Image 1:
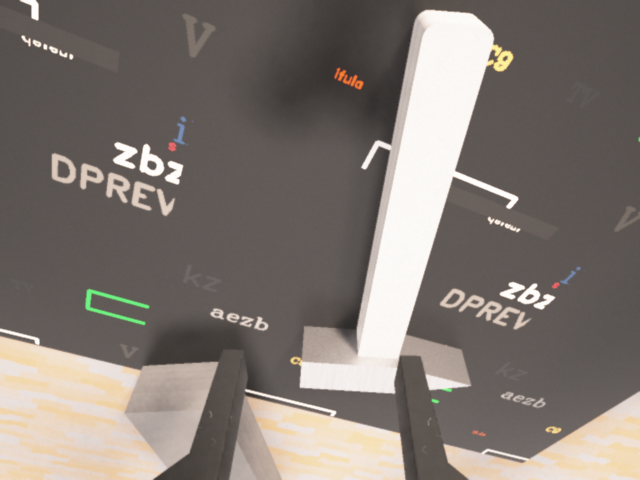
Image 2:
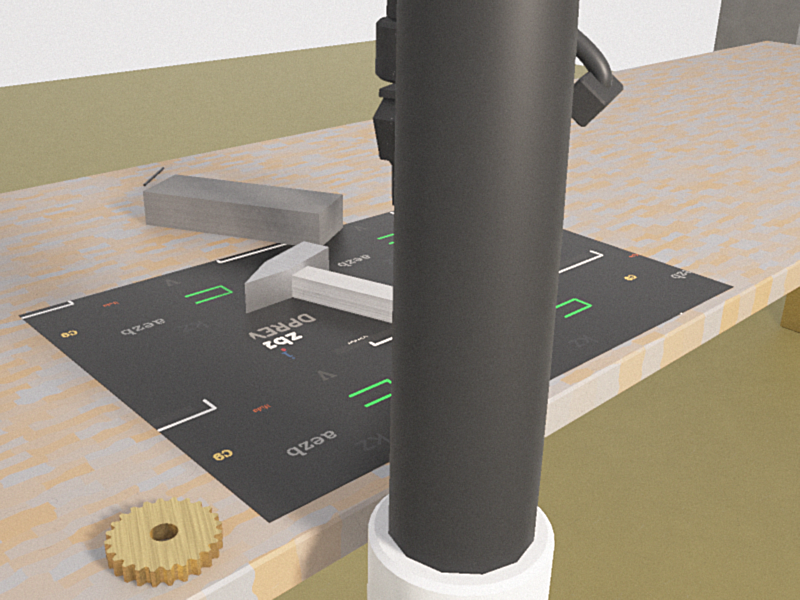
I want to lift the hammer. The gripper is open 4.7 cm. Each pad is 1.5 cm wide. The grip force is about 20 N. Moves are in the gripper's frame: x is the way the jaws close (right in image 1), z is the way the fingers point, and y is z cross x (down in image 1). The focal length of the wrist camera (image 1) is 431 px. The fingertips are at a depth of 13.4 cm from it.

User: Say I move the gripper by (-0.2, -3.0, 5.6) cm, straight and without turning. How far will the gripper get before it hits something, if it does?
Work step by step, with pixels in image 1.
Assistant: Path of the gripper's tip: (321, 367) to (322, 188)
Height above the table: 8.6 cm to 3.0 cm
Nothing is in the way.
Answer: All the way

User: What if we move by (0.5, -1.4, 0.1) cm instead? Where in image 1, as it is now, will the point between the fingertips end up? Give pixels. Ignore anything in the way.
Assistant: (339, 335)

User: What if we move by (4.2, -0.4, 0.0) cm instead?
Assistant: (457, 364)

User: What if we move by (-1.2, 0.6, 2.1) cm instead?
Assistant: (290, 324)

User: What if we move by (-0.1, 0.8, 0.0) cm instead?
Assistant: (317, 382)
